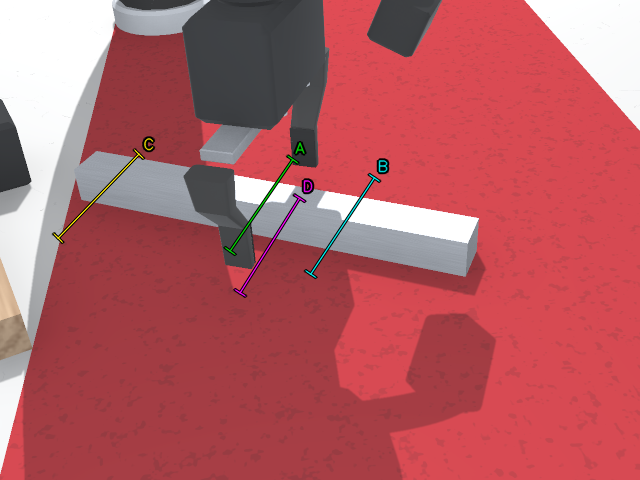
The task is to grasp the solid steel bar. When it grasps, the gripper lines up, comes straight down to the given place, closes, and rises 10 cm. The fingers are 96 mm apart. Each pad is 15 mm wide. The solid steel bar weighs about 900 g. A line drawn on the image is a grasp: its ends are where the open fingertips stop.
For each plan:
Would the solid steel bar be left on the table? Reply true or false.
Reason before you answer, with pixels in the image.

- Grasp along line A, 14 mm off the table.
Open fingertips: [230, 251] and [292, 159]
Way in: clear.
The fingers overlap it by 7 mm from their tips.
Width at the pads: 24 mm
Once gripped, the pads press on it head-on.
Weight: about 900 g
Center of mass: [264, 208], 1 mm horizontally from the middle of where it's gripped
The pads can hold that.
Answer: false
